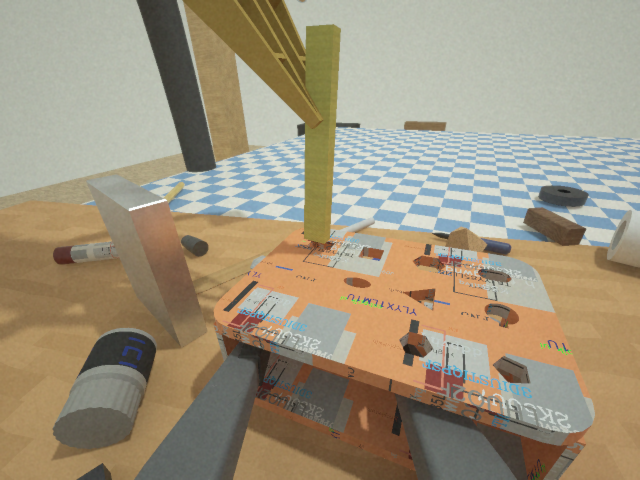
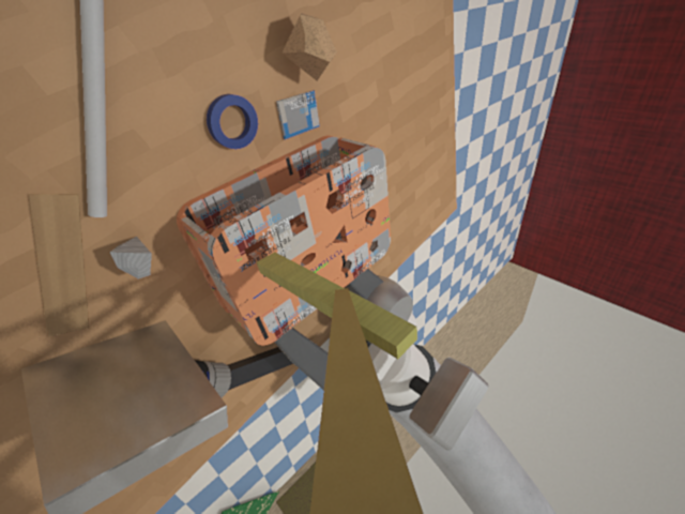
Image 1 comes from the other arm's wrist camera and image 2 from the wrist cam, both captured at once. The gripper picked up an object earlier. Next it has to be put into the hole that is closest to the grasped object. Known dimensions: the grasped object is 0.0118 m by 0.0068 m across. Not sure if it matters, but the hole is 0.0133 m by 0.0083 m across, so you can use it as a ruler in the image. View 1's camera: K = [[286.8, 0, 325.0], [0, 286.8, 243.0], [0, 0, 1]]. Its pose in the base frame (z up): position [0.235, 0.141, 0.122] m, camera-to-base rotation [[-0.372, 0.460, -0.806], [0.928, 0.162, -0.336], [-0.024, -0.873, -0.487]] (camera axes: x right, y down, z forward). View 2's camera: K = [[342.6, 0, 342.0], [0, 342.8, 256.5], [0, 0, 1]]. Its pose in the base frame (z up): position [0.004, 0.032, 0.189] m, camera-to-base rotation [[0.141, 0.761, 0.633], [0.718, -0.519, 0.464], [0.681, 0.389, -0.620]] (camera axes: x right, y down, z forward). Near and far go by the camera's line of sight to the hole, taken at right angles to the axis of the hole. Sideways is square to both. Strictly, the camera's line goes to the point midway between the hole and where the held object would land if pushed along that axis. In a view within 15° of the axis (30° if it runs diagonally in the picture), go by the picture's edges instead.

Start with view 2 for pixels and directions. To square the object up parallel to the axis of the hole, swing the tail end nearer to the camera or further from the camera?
Further
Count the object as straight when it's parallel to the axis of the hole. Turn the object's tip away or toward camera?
toward
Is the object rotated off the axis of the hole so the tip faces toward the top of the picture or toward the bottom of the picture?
Down
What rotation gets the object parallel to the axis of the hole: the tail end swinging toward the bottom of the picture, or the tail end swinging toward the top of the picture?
Down
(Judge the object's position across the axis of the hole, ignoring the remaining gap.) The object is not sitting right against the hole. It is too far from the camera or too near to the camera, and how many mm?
Too far from the camera, by 5.3 mm.
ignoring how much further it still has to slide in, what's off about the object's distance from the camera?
it's too far
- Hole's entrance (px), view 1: (321, 244)
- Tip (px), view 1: (317, 238)
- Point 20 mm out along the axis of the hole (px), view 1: (319, 210)
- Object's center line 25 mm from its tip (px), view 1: (318, 191)
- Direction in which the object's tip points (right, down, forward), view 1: [-0.04, 0.90, 0.43]
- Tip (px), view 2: (267, 262)
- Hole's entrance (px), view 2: (257, 249)
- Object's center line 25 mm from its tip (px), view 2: (296, 278)
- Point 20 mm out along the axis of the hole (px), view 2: (278, 264)
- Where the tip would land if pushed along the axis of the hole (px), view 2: (260, 257)
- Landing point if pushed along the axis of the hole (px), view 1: (317, 249)
